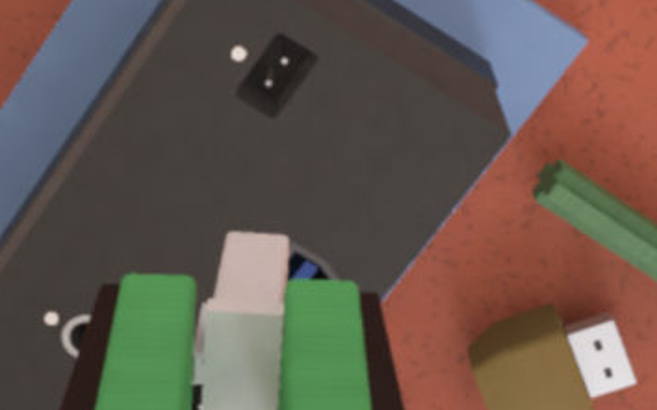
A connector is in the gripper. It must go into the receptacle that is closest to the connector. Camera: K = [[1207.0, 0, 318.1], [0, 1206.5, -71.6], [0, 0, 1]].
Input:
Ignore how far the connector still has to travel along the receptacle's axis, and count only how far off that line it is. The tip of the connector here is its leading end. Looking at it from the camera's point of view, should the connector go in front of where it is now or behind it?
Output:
front
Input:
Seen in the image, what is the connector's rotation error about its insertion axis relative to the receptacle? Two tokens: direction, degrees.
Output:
anticlockwise 31
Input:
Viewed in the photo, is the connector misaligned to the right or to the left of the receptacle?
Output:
Left
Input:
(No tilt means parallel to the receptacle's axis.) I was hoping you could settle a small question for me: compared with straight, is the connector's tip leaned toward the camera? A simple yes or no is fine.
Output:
No
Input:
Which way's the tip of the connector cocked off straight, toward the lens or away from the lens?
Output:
Away
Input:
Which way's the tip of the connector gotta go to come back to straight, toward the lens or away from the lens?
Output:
Toward
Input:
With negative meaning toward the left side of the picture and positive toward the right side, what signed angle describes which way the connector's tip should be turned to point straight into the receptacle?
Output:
-2°
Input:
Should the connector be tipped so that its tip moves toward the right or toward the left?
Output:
Its tip should move toward the left.
